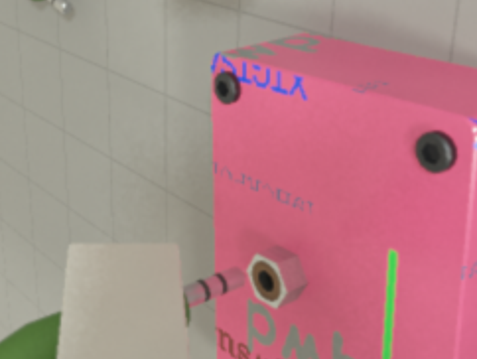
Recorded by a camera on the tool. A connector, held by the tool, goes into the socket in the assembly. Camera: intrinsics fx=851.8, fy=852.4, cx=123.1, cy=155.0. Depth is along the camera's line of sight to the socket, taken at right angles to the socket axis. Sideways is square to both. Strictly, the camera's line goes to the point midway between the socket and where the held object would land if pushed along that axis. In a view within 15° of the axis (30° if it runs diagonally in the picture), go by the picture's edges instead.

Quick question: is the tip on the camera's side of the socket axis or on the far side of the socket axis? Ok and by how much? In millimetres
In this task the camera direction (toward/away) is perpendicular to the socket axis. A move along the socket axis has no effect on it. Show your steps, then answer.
Tip at x=240, y=275, socket at x=266, y=281
Gap along the axis ≈ 7.4 mm
Pushed straight in, it lands at x=274, y=261
Its miss has a component of 15.0 px towards the camera
Scale that way ≈ 3.62 px/mm
Offset = 15.0 / 3.62 = 4.1 mm
=> 4.1 mm to the camera's side
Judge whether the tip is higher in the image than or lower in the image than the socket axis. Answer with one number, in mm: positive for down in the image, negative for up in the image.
-2.4
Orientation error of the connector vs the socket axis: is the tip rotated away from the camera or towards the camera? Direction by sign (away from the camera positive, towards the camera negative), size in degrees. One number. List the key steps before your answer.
If it were straight, the connector would be seen about 55° from end-on
It's seen about 54° from end-on
Its tail end leans 55 - 54 = 1° towards the camera, so its tip points away from the camera
=> +1
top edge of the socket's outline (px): x=261, y=270
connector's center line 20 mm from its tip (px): x=139, y=315
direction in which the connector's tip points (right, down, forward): [0.82, -0.22, 0.52]
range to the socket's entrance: 14.8 cm
